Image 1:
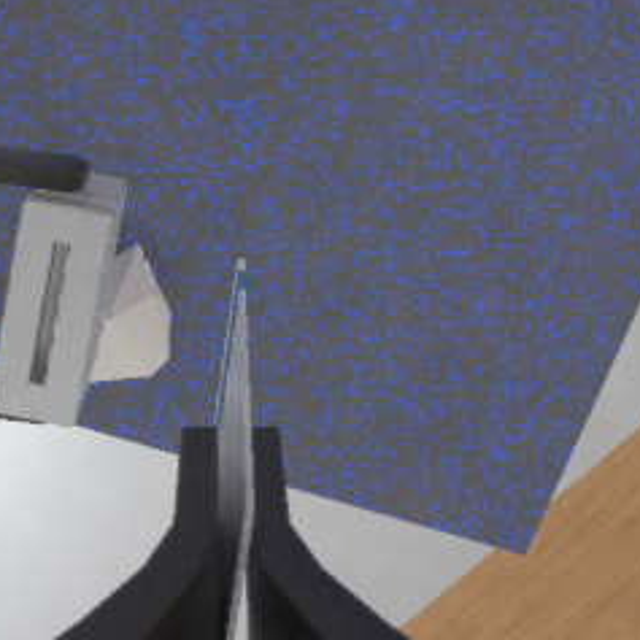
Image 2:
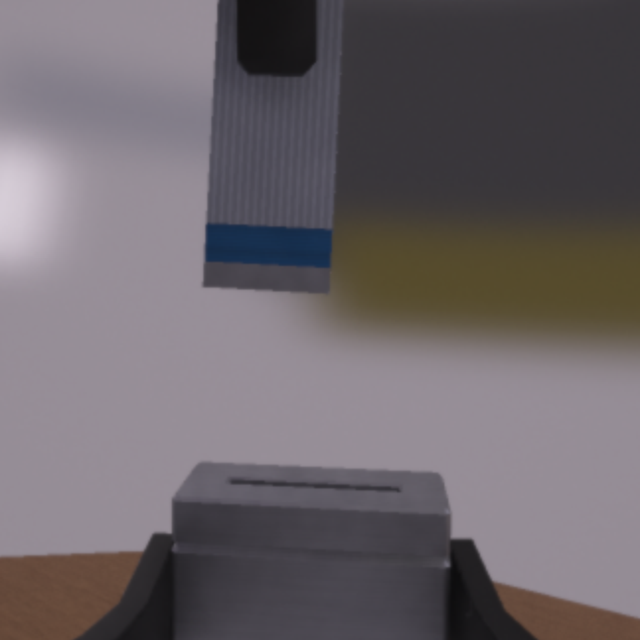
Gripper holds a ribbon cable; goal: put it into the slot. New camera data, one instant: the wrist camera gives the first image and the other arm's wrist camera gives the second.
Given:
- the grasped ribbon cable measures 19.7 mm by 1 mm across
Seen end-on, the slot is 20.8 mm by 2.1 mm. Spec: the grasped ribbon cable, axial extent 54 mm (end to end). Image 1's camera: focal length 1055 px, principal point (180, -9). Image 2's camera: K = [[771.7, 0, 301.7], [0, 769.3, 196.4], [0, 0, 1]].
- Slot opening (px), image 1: (48, 314)
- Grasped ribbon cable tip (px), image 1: (230, 336)
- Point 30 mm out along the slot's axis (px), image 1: (5, 405)
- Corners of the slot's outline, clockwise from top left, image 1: (54, 242), (68, 245), (43, 385), (29, 382)
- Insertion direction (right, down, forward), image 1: [0.04, -0.05, 1.00]
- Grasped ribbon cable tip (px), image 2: (265, 290)
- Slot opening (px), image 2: (313, 483)
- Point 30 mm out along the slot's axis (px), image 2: (316, 237)
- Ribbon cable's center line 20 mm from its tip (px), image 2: (272, 161)
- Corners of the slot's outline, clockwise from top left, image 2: (230, 476), (399, 484), (399, 491), (227, 482)
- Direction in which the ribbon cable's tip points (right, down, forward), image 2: [-0.05, 1.00, -0.02]
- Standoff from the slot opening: 20.9 mm
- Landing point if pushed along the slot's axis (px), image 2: (264, 425)
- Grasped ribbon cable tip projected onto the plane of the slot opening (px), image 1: (229, 281)
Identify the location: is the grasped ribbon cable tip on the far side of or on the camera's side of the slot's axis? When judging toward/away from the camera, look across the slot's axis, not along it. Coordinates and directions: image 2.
Far side
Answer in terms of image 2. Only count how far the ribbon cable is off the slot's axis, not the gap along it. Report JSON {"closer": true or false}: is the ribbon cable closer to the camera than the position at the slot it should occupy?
{"closer": false}
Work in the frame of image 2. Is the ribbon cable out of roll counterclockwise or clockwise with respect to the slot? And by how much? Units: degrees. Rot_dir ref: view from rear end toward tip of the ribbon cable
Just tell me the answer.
2° counterclockwise
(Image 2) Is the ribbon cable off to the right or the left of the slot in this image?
The left
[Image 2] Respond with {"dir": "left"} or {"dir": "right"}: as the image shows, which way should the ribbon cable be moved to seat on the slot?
{"dir": "right"}
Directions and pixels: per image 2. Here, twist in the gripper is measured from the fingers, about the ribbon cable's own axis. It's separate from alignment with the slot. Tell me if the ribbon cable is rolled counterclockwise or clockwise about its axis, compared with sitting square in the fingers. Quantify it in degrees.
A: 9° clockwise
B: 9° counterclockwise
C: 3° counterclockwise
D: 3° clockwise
A
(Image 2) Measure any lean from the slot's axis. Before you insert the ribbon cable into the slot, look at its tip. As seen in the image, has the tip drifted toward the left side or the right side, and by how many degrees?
The left side, 2 degrees
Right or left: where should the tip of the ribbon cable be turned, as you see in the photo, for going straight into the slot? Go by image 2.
right
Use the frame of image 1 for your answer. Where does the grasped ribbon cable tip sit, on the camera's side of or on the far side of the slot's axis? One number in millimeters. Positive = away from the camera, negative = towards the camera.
-11.1
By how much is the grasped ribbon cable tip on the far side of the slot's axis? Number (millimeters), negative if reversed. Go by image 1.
-11.1
